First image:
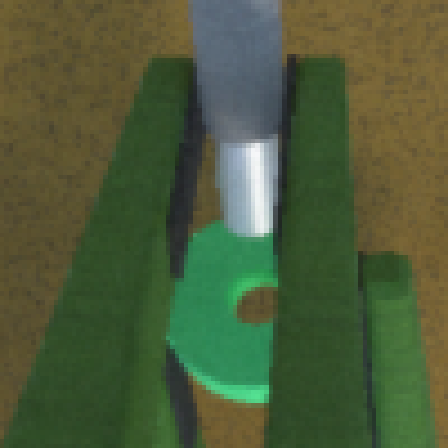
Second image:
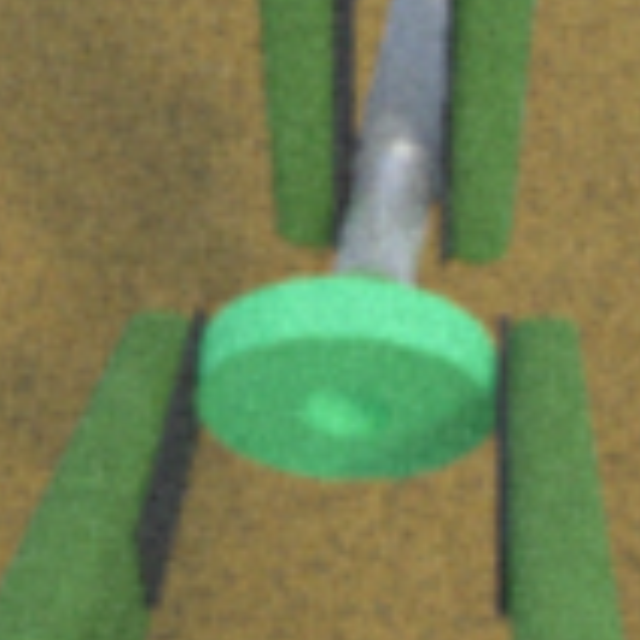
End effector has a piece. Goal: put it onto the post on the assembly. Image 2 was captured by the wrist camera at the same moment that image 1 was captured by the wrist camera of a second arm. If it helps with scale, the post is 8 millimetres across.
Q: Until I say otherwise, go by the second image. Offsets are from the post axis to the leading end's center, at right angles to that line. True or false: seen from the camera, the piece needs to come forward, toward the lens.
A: False
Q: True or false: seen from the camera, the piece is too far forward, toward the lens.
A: True
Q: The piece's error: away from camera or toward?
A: Toward the camera.
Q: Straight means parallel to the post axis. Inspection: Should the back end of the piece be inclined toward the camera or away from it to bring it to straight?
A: The back end should be inclined 12° toward the camera.
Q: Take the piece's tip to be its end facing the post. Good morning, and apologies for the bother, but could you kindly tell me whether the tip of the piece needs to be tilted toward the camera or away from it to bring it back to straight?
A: Away
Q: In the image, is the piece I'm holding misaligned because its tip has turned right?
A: No
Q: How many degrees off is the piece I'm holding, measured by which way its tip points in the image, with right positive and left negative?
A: -8°
